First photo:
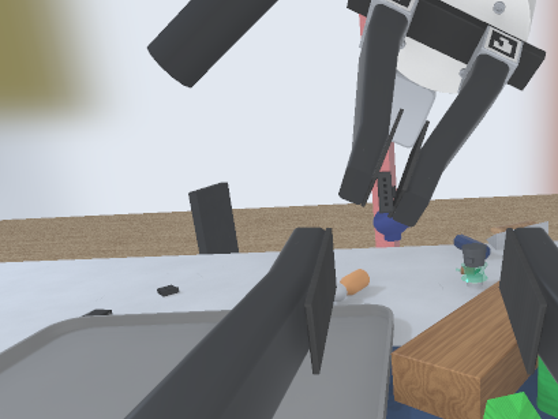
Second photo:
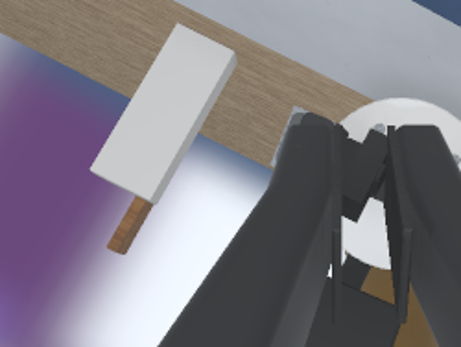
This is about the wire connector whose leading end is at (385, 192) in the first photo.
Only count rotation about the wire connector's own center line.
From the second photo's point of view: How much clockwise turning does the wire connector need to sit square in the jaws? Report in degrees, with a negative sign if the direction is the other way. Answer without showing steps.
-26
